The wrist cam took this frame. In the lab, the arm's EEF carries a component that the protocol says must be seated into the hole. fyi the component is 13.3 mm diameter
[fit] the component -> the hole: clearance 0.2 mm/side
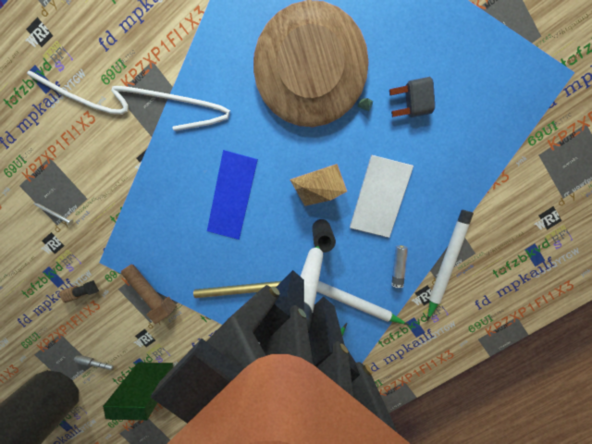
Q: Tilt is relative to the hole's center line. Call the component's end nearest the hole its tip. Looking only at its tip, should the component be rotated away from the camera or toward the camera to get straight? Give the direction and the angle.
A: Toward the camera, 3°
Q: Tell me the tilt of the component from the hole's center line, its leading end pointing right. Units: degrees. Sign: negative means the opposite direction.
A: 6
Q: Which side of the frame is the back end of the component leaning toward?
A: Left
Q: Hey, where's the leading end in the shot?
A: (317,246)
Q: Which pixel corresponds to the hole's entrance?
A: (324,241)
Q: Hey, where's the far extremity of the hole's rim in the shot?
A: (325,248)
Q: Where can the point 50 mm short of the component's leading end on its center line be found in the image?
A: (313,262)
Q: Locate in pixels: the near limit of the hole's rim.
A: (323,235)
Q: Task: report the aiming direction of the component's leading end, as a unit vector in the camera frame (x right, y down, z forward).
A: [0.15, -0.19, 0.97]
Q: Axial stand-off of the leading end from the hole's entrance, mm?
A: Can't tell exactly at this size: probably 0 to 11 mm. A closer look would help.
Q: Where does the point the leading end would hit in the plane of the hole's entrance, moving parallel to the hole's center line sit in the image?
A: (317,244)
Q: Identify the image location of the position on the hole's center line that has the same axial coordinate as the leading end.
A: (325,244)
